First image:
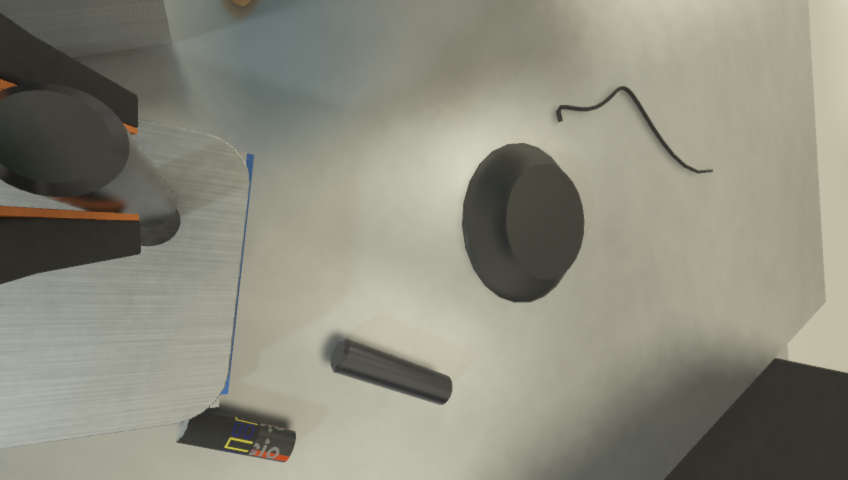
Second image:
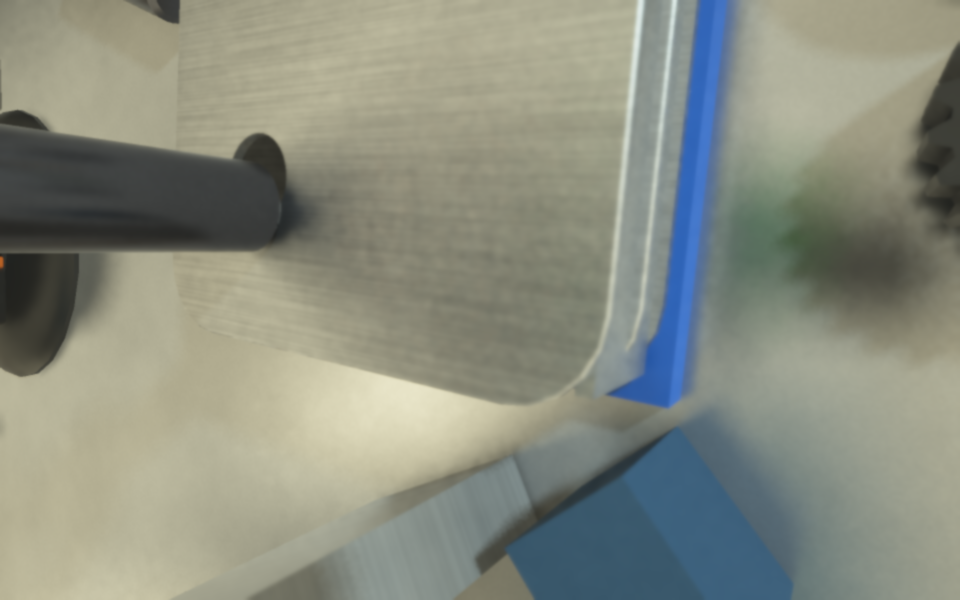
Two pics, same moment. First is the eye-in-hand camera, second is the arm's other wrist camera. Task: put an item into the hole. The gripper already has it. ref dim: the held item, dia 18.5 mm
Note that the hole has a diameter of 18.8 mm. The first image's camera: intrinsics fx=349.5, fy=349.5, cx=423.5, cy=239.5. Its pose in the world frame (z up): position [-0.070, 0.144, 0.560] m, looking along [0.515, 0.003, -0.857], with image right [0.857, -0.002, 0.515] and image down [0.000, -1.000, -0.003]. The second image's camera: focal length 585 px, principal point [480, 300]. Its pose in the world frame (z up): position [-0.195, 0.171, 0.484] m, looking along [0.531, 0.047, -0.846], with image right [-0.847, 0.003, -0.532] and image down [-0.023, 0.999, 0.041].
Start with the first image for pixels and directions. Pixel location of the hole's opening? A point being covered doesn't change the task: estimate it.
[148, 219]

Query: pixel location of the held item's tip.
[146, 202]

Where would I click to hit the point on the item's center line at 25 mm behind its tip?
[129, 190]

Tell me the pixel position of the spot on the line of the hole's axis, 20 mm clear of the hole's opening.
[137, 216]

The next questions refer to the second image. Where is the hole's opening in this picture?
[256, 178]

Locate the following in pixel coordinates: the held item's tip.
[257, 207]

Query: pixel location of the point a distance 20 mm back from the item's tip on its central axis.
[164, 200]

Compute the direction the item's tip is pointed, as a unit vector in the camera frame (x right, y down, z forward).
[0.52, -0.07, 0.85]

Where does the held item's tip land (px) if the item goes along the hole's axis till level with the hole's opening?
[259, 207]

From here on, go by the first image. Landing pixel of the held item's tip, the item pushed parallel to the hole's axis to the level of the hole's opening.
[146, 202]

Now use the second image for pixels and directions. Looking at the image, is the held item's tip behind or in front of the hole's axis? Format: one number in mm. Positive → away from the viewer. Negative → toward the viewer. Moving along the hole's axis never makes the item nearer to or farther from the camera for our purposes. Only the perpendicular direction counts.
-1.6

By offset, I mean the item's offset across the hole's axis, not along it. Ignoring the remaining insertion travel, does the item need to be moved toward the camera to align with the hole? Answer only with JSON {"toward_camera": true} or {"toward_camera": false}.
{"toward_camera": false}

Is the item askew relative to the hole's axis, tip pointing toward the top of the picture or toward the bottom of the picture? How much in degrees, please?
1.7° up

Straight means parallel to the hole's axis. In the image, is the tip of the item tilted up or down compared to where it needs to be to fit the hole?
up

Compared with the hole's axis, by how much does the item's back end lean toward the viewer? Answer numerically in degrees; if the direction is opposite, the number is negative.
1.3

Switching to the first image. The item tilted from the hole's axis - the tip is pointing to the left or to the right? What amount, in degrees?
1.0° right
